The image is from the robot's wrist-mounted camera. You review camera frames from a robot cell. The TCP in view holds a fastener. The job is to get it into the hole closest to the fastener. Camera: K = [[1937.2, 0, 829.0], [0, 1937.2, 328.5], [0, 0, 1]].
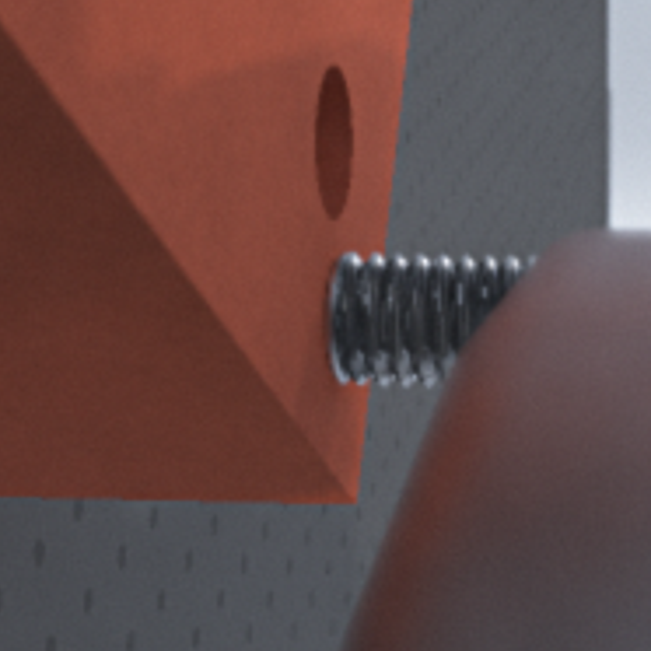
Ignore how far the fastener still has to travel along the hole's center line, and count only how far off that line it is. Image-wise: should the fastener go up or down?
Up
